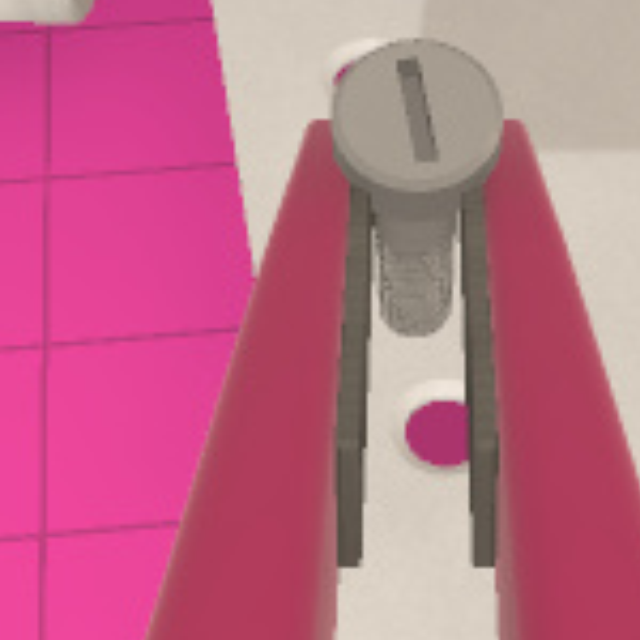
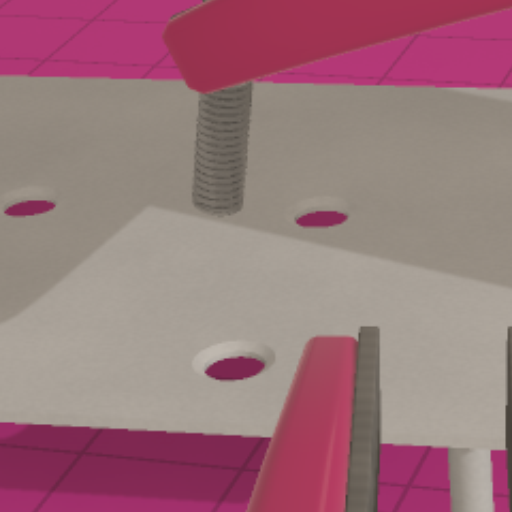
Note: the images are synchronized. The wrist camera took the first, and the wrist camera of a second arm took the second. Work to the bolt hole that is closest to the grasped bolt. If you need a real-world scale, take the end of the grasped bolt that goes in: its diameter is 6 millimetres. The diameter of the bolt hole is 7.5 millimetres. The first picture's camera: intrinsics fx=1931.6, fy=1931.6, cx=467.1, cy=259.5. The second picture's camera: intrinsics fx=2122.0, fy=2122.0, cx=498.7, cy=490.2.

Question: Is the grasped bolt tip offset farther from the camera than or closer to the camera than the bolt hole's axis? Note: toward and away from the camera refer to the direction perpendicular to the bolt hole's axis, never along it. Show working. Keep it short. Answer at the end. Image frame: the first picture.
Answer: The first picture: lower end at (415, 305), bolt hole at (445, 426)
The second picture: lower end at (217, 204), bolt hole at (234, 360)
Let g be the gap along the axis, d the offset away from the first picture's camera, and s the offset to the right in the first picture
s ≈ -2.7 mm
In the first picture it looks 9.7 mm out along the axis: 0.51 g + 0.86 d + 0.01 s = 9.7
In the second picture it looks 17.9 mm out along the axis: 0.88 g + 0.24 d + 0.4 s = 17.9
Solving: g = 22.0 mm, d = -1.8 mm
So: closer
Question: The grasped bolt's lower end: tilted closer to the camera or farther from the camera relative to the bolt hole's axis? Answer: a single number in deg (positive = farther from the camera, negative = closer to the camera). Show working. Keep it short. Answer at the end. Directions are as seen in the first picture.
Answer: Lower end at (415, 305)
30 mm back along its center line: (416, 128)
If it were straight, that would be at (415, 56)
The difference has a component of 66.7 px closer to the camera
At about 11.26 px/mm, that's 66.7 / 11.26 = 5.9 mm
Its top leans asin(5.9 / 30) = 11° that way, so its lower end points farther from the camera
So: +11
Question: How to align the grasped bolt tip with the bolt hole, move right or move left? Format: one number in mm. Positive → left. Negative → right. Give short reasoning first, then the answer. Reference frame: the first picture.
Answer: Lower end at (415, 305), bolt hole at (445, 426)
Gap along the axis ≈ 22.1 mm
Pushed straight in, it lands at (415, 444)
Its miss has a component of 29.8 px left
Scale that way ≈ 11.07 px/mm
Offset = 29.8 / 11.07 = 2.7 mm
So: -2.7
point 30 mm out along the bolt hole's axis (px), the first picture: (450, 227)
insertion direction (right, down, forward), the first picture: [-0.02, 0.59, 0.81]
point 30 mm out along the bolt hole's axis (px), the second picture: (205, 129)
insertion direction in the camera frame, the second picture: [0.04, 0.85, 0.53]
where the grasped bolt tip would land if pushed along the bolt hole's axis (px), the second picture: (238, 372)
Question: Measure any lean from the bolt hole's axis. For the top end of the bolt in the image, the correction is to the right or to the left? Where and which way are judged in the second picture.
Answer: left
